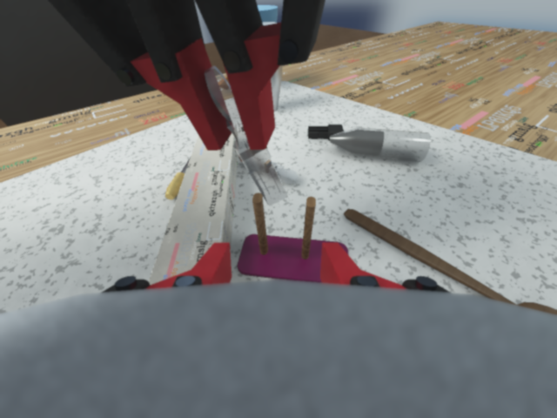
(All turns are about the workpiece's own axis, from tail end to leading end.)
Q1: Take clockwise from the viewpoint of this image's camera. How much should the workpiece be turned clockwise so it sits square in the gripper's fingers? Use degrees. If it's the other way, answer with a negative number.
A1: 29
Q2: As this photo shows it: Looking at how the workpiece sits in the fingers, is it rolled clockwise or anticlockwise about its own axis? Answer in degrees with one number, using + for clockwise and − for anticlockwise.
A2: -29
